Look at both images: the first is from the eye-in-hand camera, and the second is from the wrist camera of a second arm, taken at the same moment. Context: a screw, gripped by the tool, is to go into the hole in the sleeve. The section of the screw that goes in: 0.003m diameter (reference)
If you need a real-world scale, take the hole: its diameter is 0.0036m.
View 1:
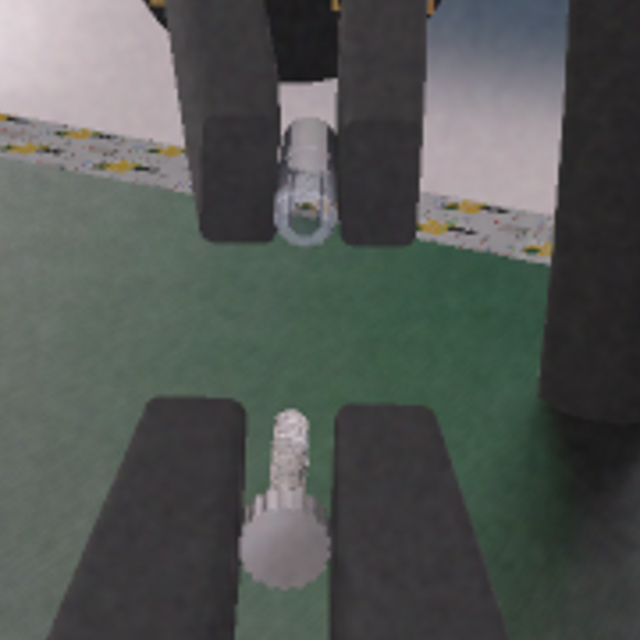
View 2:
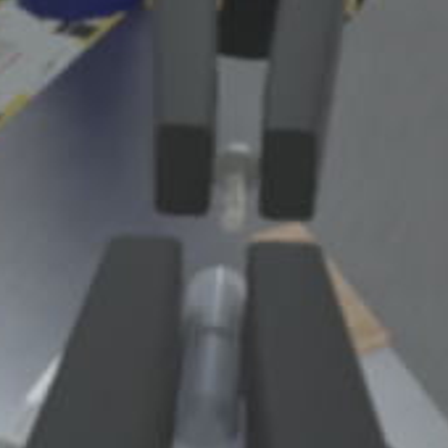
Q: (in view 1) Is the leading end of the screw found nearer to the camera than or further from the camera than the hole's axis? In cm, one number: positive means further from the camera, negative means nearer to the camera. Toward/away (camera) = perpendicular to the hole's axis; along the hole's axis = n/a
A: 0.7
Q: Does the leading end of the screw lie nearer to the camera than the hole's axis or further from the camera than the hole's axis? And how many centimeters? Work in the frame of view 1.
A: Further, 0.7 cm
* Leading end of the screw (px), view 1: (291, 425)
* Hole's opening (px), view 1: (304, 219)
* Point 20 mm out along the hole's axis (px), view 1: (298, 306)
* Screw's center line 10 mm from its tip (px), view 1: (287, 490)
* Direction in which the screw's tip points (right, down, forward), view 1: [0.01, -0.23, 0.97]
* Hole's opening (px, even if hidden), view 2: (219, 291)
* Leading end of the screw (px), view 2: (231, 221)
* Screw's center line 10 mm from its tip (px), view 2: (234, 188)
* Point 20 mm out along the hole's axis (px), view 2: (228, 205)
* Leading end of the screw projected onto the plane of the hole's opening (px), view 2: (218, 347)
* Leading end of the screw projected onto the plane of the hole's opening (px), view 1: (300, 282)
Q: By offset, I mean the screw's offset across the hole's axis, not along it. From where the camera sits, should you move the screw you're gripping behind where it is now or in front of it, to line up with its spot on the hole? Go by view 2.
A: In front
